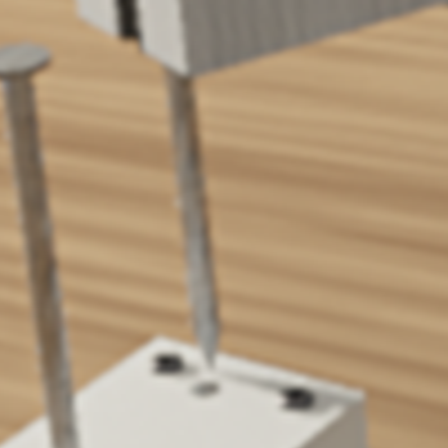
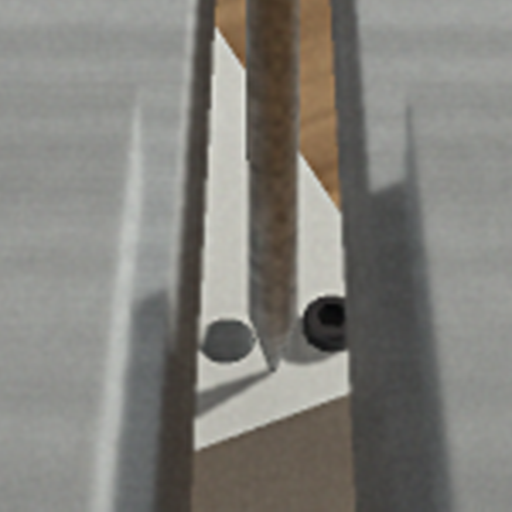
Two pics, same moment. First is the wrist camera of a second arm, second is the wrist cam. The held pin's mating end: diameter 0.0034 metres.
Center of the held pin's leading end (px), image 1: (211, 370)
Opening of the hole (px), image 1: (205, 389)
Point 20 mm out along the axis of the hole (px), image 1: (188, 233)
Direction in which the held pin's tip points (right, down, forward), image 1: [0.11, 0.93, 0.36]
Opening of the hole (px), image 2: (226, 340)
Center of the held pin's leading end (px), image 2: (273, 369)
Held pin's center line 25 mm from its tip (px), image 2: (273, 72)
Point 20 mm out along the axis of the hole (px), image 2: (221, 111)
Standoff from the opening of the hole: 0 mm
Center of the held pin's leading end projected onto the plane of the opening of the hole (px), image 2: (273, 370)
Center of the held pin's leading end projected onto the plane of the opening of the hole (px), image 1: (211, 371)
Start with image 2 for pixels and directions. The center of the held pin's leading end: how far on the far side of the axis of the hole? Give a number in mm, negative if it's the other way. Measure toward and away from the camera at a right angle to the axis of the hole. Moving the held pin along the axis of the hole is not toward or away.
-3
